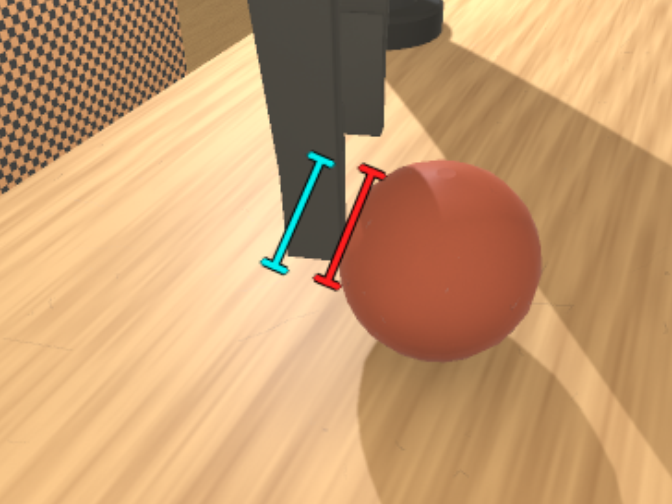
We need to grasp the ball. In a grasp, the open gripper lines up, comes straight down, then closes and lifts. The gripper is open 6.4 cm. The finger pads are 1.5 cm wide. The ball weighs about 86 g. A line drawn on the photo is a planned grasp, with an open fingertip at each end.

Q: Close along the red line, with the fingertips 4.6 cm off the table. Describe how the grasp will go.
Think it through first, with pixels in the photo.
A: Open fingertips: [327, 282] and [372, 171]
Way in: clear.
The fingers overlap it by 1.1 cm from their tips.
They meet a corner or a slope.
That's too steep for friction to hold.
Answer: It slips out as the fingers close.
